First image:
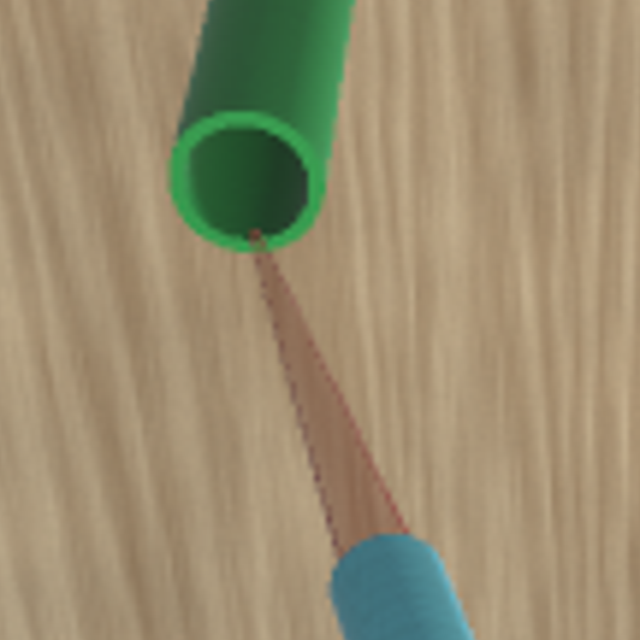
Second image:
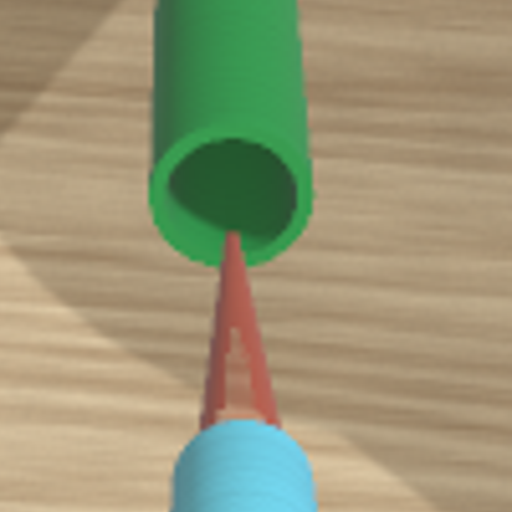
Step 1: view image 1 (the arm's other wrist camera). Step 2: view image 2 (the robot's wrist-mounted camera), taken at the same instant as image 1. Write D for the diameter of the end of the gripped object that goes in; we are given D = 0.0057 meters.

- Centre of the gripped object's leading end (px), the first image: (254, 234)
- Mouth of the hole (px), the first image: (246, 183)
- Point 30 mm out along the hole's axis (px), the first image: (209, 368)
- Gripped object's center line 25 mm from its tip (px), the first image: (309, 379)
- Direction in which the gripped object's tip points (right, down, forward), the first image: [-0.26, -0.62, 0.74]
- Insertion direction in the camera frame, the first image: [0.00, -0.67, 0.75]
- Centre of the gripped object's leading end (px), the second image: (231, 238)
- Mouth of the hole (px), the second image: (231, 197)
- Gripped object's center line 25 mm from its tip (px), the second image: (235, 334)
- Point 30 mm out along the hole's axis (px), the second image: (236, 405)
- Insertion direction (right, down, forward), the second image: [0.00, -0.56, 0.83]
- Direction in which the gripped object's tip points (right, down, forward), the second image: [0.00, -0.33, 0.95]
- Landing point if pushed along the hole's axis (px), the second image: (230, 180)
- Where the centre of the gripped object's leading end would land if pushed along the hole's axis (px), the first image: (264, 180)
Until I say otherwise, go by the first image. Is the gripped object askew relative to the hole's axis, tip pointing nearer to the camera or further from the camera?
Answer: Further
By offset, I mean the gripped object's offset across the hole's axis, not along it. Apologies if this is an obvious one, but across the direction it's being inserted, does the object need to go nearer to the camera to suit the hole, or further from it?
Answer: further
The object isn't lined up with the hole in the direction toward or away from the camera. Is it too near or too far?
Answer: Too near
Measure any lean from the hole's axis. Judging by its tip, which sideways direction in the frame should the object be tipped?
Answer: Right
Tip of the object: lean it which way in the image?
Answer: Right
